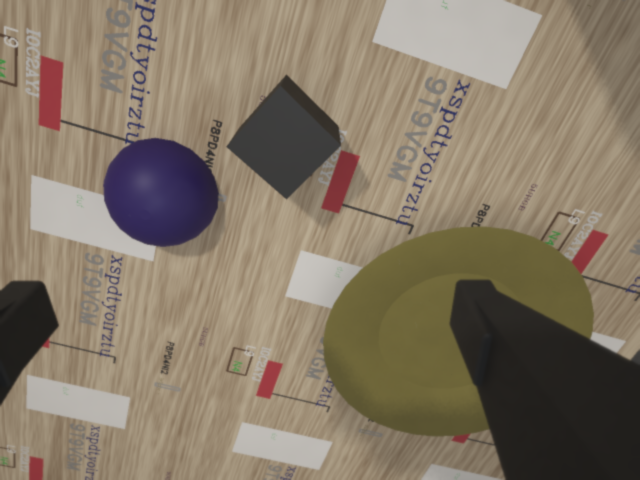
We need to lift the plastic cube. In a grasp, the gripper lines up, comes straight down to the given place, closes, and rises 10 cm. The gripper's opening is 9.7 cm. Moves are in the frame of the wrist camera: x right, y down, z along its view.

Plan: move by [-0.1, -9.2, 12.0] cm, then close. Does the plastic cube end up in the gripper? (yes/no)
no

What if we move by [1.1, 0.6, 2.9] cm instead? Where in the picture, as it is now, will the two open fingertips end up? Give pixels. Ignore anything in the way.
[145, 310] and [461, 309]

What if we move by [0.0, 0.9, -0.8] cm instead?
[33, 348] and [461, 348]

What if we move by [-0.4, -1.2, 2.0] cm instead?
[78, 253] and [416, 252]

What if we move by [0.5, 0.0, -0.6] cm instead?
[60, 306] and [482, 305]

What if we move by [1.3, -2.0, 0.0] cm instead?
[107, 222] and [506, 220]

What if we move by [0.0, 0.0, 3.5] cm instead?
[118, 288] and [419, 287]
